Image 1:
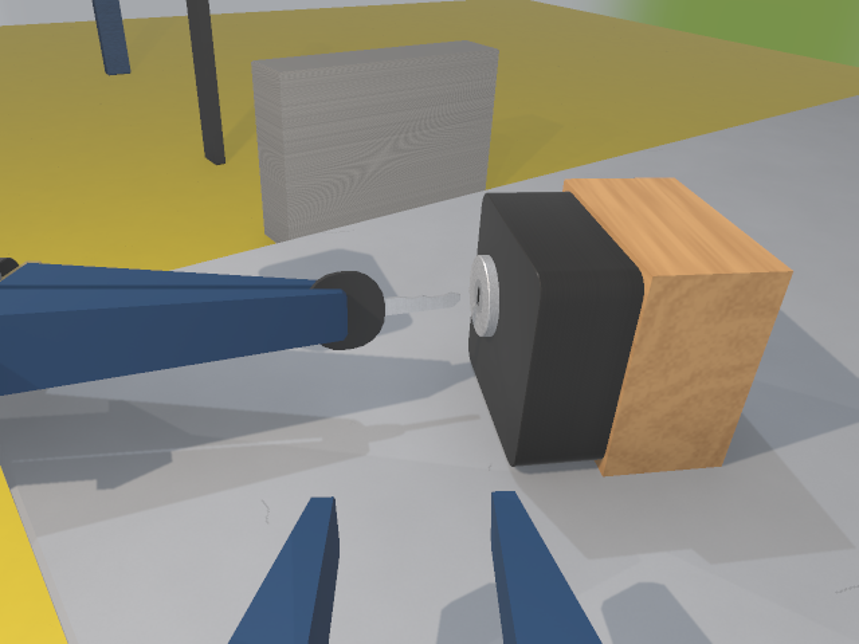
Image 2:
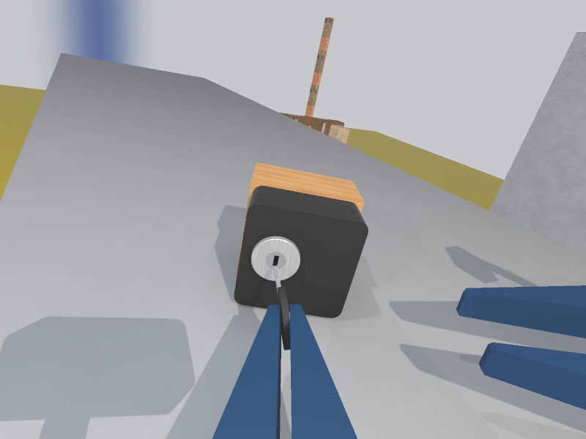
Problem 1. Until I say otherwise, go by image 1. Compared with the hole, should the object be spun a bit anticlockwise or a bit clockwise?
clockwise

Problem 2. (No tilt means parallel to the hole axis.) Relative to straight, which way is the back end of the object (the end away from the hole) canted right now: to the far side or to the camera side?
Camera side

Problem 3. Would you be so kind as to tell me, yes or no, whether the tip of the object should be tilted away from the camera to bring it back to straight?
No

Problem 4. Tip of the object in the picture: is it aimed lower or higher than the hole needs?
higher
